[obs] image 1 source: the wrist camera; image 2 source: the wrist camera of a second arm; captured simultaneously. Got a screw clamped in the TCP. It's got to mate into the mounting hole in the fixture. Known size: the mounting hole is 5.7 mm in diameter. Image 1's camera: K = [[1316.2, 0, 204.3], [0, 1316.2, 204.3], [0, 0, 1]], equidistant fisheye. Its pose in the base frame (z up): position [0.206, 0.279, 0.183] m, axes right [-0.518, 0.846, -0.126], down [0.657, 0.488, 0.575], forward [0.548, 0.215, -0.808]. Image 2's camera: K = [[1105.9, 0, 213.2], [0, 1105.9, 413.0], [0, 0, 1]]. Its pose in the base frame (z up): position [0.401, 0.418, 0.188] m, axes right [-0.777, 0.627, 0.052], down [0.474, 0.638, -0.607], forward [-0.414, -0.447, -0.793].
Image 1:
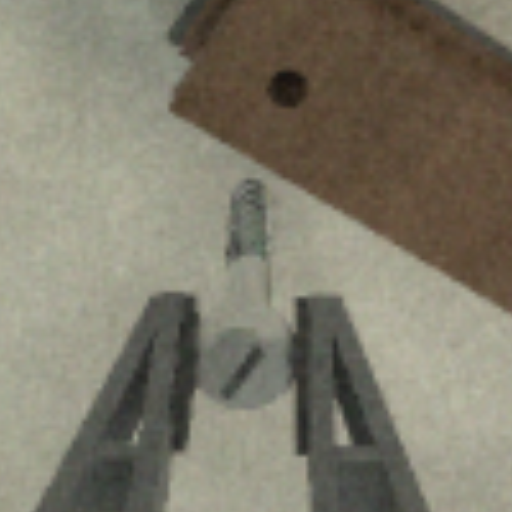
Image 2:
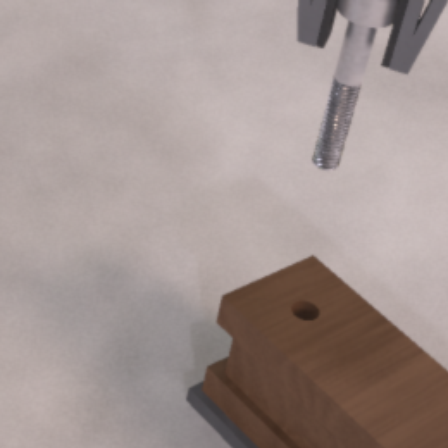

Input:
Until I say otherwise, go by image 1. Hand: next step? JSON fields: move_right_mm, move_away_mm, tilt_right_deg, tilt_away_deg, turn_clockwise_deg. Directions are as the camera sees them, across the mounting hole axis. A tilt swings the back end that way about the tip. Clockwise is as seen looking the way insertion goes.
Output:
{"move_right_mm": 4.0, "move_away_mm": 1.2, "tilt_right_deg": 0, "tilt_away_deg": 0, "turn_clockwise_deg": 0}
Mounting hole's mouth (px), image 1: (288, 89)
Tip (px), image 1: (252, 196)
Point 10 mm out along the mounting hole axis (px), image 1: (288, 120)
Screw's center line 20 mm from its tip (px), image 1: (247, 292)
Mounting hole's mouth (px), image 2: (305, 310)
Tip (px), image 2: (325, 163)
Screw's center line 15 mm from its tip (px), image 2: (345, 88)
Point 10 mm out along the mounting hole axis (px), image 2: (316, 272)
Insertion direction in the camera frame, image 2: [-0.15, 0.66, 0.73]
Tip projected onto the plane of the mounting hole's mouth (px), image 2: (287, 300)
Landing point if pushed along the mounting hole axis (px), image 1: (258, 79)
